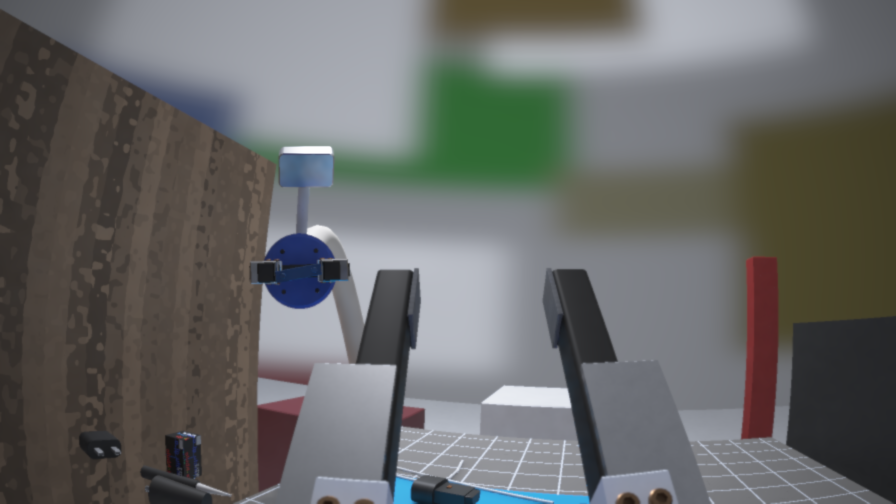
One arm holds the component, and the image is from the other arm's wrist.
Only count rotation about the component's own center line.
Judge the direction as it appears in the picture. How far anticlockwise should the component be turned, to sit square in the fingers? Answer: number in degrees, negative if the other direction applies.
-9
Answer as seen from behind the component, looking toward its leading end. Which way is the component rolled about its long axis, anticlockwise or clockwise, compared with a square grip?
Clockwise
